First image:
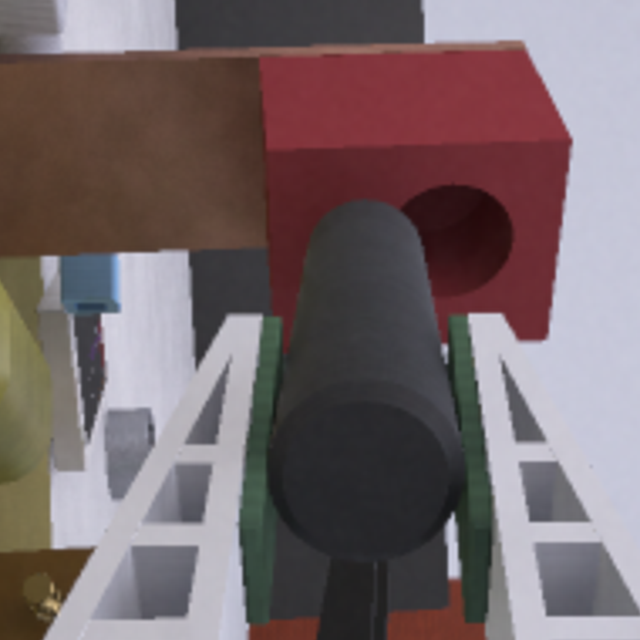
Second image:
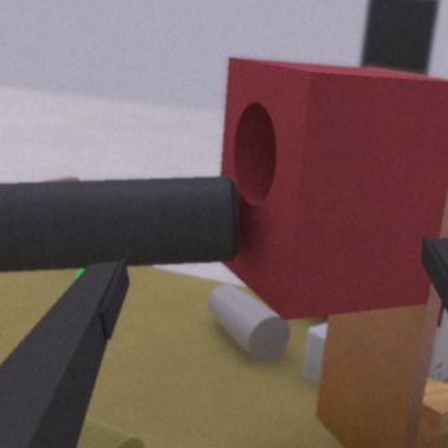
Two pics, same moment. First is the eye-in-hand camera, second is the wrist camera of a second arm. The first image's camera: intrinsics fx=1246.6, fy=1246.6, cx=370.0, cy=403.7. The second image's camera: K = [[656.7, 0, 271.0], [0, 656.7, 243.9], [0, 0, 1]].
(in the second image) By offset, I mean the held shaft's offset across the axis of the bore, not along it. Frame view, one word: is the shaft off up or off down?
down
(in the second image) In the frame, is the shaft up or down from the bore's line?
It's down from the line in the frame.
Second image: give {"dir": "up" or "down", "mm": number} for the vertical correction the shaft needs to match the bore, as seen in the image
{"dir": "up", "mm": 15}
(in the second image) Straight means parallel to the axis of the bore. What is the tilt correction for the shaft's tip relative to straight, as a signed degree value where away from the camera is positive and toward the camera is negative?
+19°
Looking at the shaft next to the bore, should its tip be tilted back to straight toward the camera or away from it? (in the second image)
Its tip should be tilted back away from the camera.
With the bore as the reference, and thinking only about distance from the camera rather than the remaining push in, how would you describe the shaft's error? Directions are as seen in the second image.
Further from the camera than the target
